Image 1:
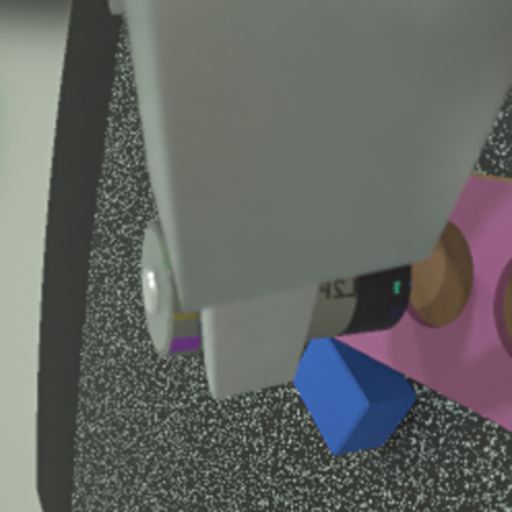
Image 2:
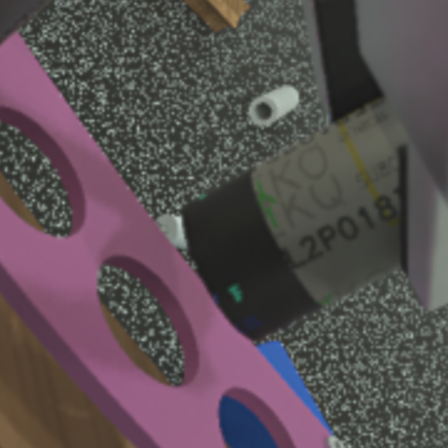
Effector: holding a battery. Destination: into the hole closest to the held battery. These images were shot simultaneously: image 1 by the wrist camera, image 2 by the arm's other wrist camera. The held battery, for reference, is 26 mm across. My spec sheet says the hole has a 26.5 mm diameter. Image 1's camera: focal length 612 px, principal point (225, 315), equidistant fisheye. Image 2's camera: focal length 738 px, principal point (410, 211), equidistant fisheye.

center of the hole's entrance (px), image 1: (432, 272)
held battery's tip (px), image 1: (378, 271)
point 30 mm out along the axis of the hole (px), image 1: (330, 270)
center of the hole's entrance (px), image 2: (150, 319)
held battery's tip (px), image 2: (221, 272)
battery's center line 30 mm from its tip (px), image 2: (379, 189)
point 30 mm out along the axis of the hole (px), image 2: (284, 231)
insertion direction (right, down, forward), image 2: [-0.84, 0.52, 0.14]
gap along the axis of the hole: 16.7 mm
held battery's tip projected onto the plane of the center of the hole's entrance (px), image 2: (150, 319)
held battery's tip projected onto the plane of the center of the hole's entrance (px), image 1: (431, 272)

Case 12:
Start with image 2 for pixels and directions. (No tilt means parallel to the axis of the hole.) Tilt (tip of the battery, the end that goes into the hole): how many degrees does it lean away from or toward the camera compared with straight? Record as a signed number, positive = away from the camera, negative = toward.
-7°

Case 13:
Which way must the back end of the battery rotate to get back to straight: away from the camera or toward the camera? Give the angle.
Toward the camera, 7°
